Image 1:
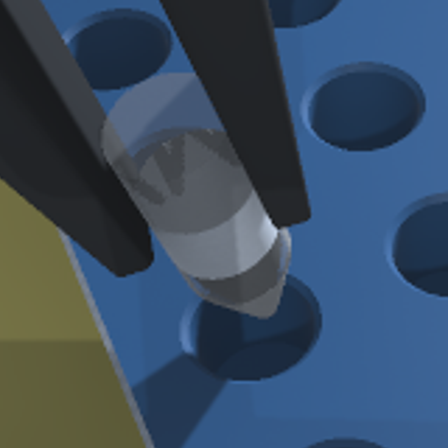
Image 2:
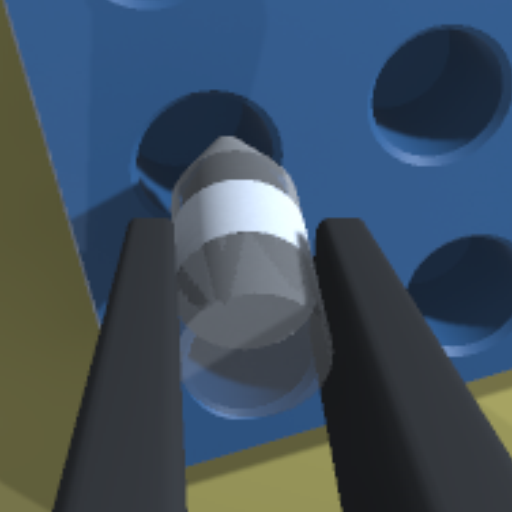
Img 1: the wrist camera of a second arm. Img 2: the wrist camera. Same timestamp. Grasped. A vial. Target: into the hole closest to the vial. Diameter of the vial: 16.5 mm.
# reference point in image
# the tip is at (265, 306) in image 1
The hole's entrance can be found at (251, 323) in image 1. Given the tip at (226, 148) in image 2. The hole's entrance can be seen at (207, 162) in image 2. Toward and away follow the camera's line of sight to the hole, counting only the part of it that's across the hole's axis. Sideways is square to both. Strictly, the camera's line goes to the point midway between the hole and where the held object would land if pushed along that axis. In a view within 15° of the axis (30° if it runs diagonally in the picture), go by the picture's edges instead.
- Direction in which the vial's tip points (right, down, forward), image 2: [0.00, -0.41, 0.91]
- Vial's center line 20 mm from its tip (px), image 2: (237, 227)

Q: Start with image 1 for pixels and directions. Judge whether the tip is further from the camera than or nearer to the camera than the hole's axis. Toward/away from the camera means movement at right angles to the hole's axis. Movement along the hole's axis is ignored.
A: Further

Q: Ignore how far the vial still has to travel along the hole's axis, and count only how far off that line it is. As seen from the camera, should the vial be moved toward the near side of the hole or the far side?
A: near

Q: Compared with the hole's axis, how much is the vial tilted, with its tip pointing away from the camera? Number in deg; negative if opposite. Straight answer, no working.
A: +4

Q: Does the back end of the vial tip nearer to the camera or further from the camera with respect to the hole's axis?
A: Nearer

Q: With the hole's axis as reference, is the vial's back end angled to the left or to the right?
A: Left
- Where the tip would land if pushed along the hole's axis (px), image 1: (265, 308)
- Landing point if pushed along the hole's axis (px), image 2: (225, 146)
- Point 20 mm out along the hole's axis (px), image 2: (239, 232)

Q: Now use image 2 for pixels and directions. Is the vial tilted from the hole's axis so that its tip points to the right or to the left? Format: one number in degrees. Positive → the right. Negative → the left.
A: +10

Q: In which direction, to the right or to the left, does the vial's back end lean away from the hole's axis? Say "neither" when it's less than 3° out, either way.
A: Left

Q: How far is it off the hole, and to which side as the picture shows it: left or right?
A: 3.4 mm to the right
